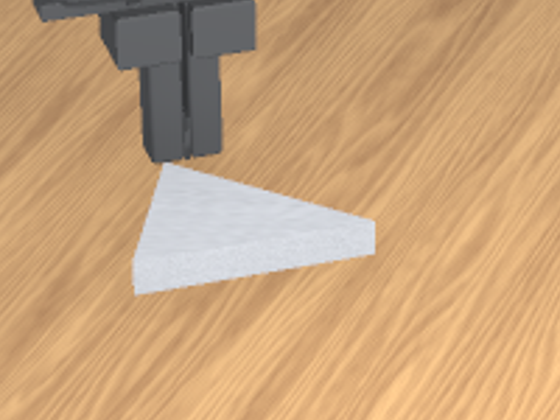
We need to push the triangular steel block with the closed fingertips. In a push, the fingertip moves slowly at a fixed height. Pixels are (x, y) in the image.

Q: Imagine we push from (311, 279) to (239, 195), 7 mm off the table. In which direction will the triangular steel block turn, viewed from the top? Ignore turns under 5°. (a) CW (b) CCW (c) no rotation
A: b
